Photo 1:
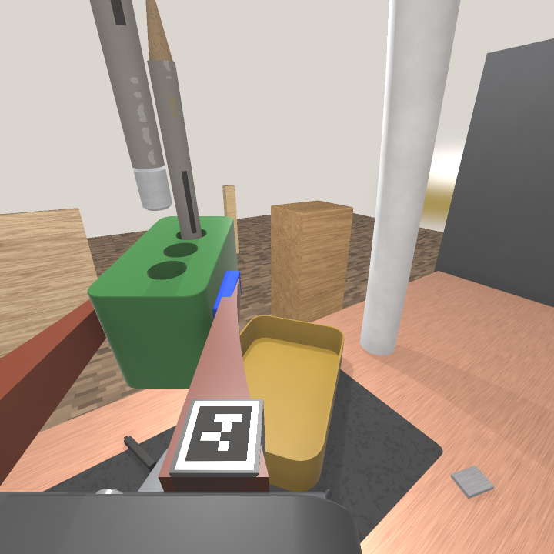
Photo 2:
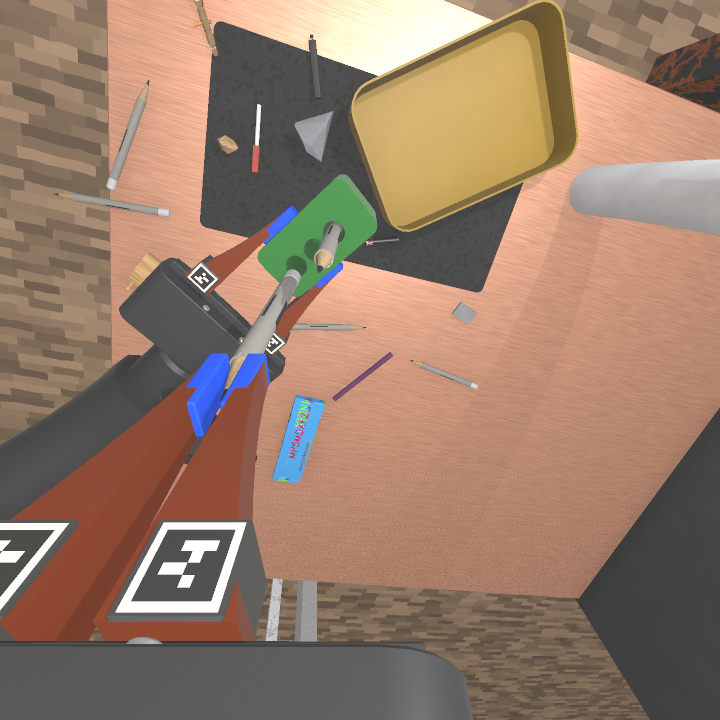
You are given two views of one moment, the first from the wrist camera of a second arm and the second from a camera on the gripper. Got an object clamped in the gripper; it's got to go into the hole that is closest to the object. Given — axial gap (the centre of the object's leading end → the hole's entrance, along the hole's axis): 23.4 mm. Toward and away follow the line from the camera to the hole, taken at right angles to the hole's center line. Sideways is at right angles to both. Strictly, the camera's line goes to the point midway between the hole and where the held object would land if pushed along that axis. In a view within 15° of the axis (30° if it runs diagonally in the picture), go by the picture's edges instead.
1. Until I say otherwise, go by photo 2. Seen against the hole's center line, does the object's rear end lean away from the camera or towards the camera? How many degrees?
0.0°
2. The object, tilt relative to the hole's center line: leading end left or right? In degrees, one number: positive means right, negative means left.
0.0
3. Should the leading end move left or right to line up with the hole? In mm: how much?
2 mm left
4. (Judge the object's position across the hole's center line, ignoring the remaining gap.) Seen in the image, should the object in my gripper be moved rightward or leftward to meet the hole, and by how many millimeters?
Leftward, 2 mm
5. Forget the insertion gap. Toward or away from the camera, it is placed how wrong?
Too much toward the camera
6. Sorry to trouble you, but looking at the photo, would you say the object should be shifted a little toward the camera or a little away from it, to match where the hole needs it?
away
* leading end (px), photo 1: [158, 207]
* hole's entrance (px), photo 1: [167, 269]
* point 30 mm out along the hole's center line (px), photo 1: [147, 188]
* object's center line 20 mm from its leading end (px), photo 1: [143, 142]
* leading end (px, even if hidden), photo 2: [293, 276]
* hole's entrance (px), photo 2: [296, 266]
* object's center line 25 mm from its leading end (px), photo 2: [285, 289]
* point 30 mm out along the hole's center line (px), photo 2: [288, 279]
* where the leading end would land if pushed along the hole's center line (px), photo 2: [299, 266]
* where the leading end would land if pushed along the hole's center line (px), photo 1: [172, 267]
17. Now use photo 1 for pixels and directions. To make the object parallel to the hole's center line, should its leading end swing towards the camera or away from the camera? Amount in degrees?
0.0°
